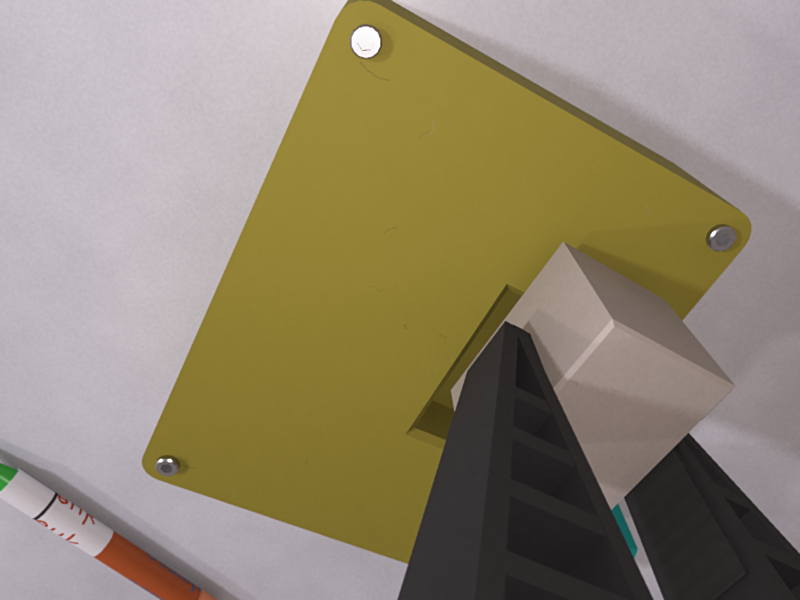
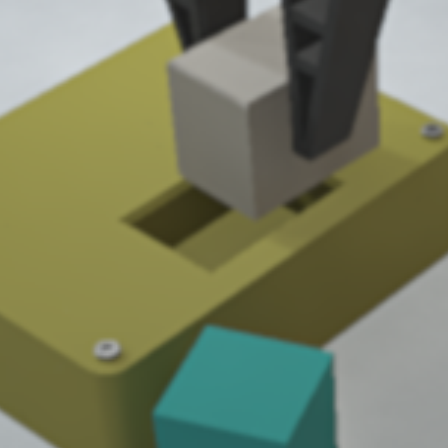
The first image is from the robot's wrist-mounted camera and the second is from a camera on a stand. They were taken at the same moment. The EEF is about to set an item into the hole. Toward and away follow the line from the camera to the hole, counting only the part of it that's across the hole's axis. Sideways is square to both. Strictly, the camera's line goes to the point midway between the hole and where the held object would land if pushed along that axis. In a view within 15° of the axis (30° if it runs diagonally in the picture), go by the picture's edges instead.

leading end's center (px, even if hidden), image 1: (553, 344)
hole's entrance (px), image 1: (510, 388)
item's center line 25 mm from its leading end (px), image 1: (591, 430)
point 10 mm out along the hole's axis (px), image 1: (519, 420)
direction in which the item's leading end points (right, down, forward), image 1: [-0.03, -0.48, 0.88]
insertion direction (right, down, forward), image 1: [-0.03, -0.48, 0.88]
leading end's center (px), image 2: (280, 162)
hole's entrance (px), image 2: (233, 201)
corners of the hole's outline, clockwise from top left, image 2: (128, 219), (254, 140), (336, 183), (211, 267)
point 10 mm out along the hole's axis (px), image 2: (230, 161)
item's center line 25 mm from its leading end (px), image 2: (274, 59)
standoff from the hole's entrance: 3 mm
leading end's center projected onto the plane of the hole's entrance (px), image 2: (281, 172)
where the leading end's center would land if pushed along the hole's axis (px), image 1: (550, 337)
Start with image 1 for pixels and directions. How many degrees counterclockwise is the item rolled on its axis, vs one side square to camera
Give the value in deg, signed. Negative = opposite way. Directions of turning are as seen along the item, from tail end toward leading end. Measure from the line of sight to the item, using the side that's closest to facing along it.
33.6
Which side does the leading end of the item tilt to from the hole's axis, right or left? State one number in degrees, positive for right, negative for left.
0.0
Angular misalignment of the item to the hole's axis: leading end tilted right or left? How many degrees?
0.0°
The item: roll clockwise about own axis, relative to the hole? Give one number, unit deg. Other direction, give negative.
2.6
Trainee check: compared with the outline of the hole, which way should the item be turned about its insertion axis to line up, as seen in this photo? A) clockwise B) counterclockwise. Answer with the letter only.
B
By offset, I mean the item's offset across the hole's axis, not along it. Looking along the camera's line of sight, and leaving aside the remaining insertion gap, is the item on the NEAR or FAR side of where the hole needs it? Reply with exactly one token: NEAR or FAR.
NEAR
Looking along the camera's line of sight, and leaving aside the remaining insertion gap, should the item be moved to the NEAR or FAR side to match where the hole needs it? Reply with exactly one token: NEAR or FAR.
FAR
